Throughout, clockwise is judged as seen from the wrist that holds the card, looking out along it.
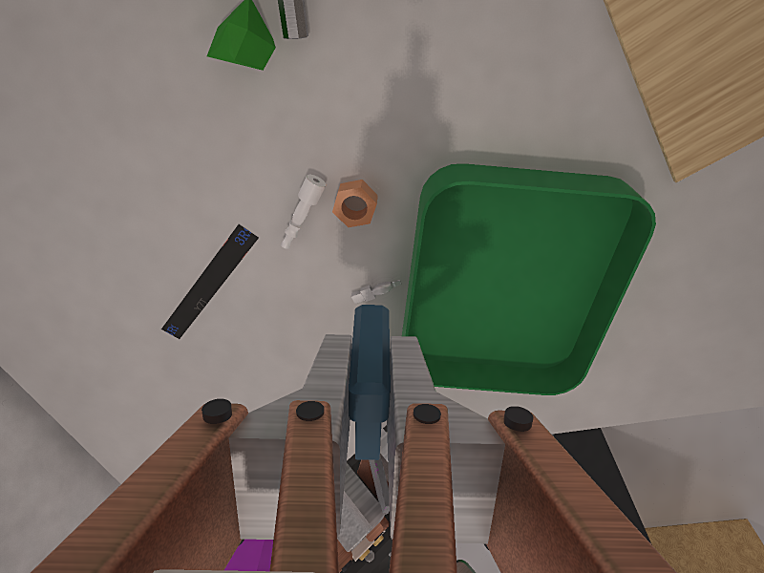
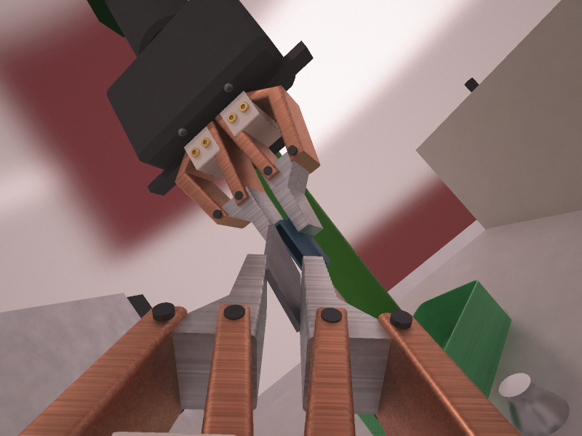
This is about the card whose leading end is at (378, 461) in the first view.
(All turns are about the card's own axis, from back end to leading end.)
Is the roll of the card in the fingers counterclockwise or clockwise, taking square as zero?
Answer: Counterclockwise
